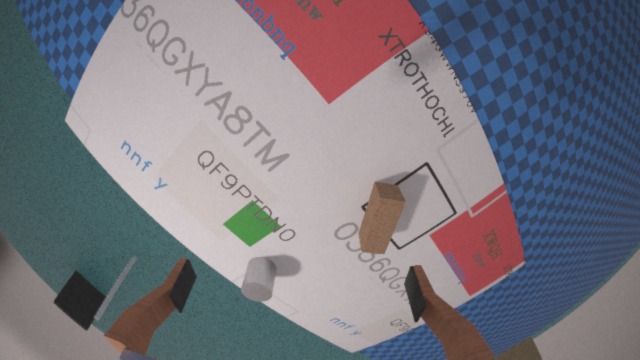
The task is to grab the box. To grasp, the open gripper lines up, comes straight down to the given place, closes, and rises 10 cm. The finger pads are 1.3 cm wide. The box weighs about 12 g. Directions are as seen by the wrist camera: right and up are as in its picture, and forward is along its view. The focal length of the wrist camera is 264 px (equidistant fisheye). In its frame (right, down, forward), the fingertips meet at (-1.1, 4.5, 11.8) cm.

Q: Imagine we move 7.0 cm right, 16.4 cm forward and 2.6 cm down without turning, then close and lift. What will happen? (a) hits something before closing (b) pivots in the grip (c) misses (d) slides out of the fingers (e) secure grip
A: c

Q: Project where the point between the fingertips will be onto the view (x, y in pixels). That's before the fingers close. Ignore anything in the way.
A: (373, 244)

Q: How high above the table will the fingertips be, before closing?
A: 0.4 cm
